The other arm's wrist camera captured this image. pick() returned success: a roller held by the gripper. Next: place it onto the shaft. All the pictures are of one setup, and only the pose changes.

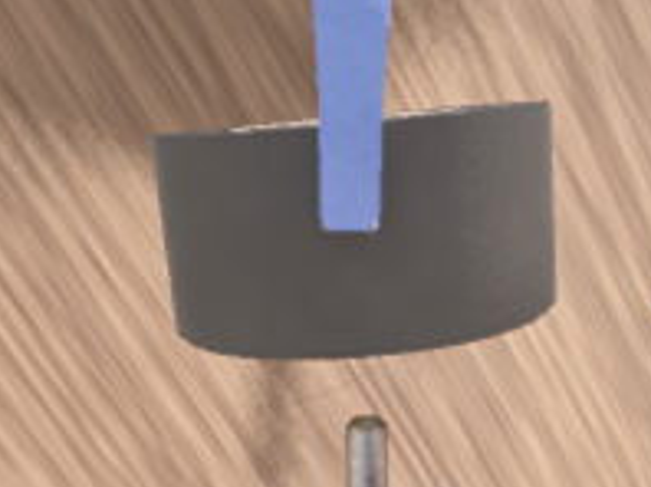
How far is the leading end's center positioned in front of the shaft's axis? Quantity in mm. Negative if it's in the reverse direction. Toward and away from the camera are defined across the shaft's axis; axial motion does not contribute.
1.9
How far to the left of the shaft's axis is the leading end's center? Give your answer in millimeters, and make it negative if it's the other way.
0.0
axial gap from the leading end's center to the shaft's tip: 11.3 mm

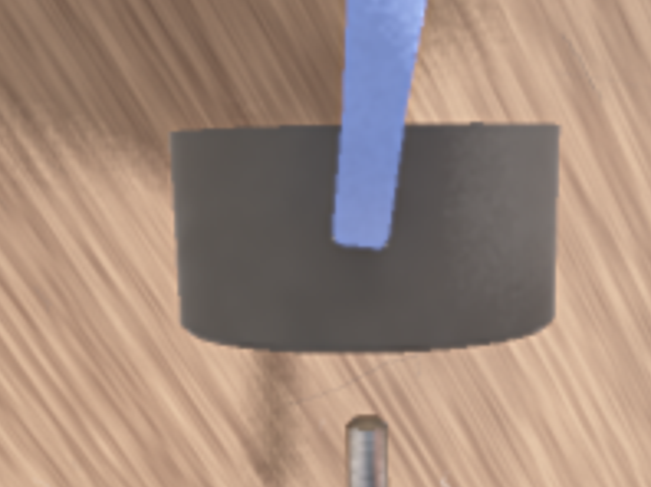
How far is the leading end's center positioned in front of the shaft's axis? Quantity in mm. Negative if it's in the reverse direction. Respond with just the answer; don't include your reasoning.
-0.2
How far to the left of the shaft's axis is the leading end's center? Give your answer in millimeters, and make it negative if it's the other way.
-0.1
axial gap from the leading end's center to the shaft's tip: 10.2 mm

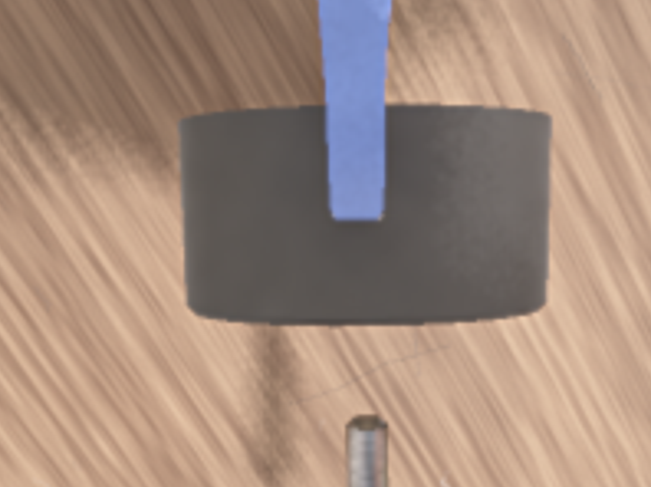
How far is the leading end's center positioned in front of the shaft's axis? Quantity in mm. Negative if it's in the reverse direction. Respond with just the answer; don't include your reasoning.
-4.7
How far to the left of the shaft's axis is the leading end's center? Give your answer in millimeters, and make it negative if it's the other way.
-0.1
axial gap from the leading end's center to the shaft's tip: 11.2 mm

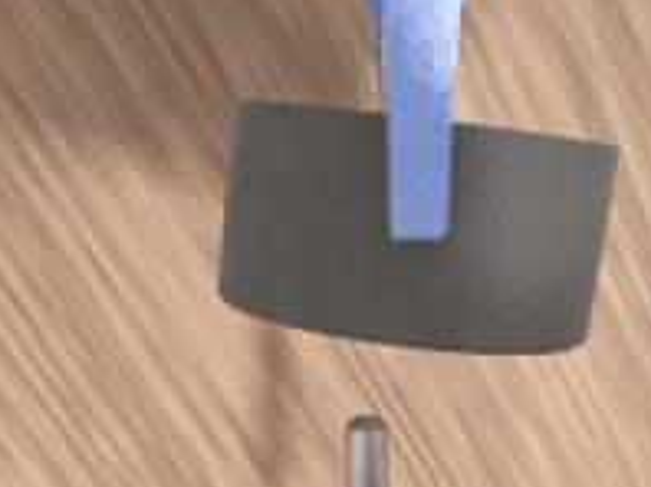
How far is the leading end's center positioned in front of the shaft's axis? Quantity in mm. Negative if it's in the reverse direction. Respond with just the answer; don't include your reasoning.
-0.4
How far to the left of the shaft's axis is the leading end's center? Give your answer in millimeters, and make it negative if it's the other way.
-3.7
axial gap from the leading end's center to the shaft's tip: 10.7 mm

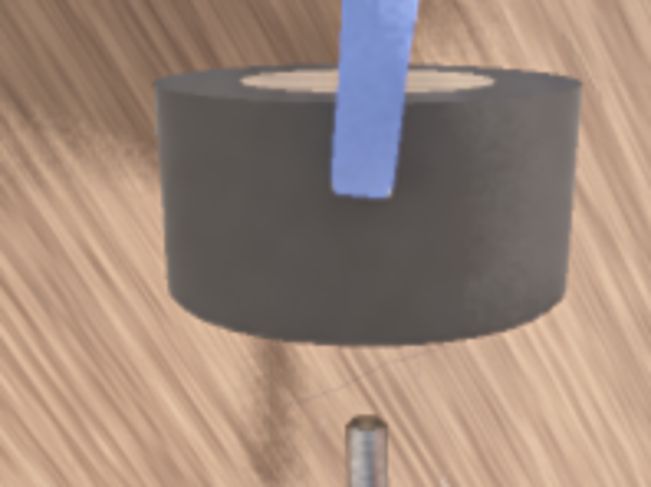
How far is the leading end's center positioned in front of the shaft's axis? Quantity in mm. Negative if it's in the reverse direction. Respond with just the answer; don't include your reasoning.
5.8
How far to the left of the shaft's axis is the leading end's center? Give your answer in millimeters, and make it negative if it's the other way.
-0.1
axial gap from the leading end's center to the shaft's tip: 14.7 mm

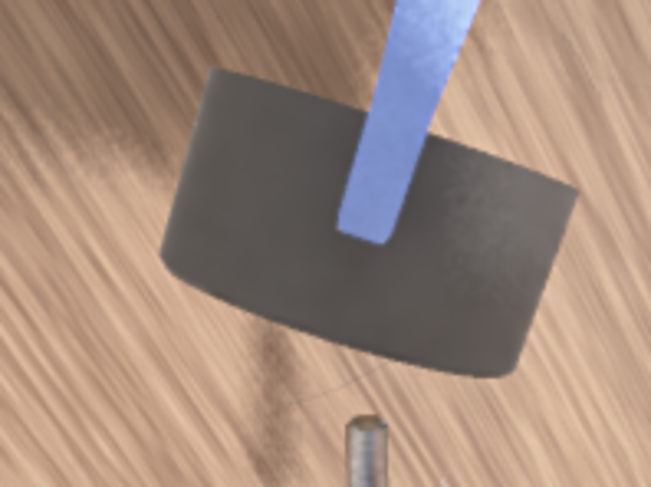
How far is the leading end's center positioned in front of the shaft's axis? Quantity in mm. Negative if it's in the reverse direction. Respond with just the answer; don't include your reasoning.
-0.3
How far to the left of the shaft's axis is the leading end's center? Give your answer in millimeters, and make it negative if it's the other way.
3.0
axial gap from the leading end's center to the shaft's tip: 11.0 mm

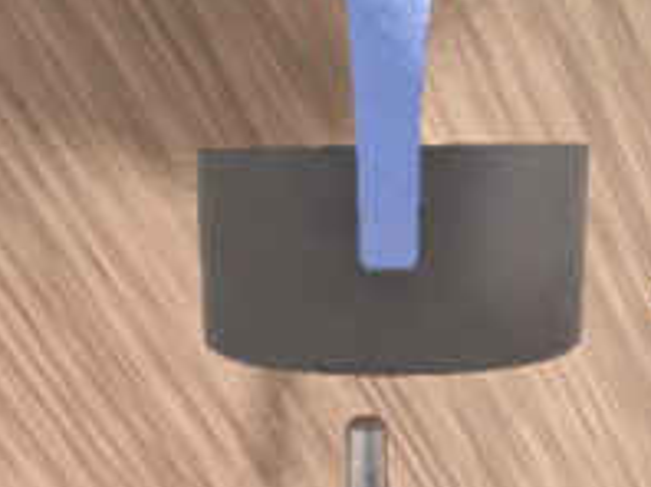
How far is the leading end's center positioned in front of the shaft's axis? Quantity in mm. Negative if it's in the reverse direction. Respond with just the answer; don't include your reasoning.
1.3
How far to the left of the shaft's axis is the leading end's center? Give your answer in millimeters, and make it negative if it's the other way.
-2.7
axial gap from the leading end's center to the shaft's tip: 8.4 mm

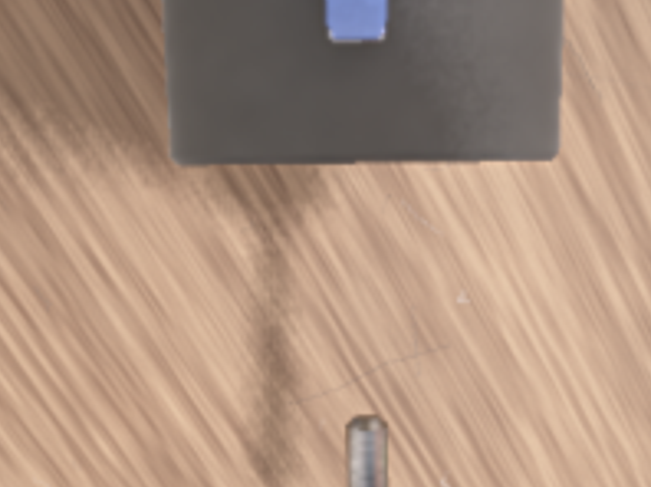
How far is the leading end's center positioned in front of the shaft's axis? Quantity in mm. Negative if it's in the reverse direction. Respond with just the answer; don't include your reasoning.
0.0
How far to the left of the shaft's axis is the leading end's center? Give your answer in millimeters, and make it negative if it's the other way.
0.0
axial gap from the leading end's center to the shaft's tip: 26.7 mm
